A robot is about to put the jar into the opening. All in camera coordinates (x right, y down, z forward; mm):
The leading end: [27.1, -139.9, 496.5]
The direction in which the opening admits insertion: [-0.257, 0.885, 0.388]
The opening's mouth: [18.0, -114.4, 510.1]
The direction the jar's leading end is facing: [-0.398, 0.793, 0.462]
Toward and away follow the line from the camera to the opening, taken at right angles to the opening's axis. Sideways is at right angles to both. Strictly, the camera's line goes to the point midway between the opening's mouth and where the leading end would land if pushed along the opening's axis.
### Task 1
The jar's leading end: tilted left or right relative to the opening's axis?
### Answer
Left
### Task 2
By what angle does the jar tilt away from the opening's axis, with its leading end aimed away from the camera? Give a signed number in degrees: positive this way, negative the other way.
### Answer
+5
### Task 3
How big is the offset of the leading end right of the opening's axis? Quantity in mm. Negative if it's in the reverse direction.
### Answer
+1.6
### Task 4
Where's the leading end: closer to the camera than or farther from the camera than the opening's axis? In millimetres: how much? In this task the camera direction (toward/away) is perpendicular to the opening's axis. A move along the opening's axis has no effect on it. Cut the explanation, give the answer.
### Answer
Closer, 2.2 mm
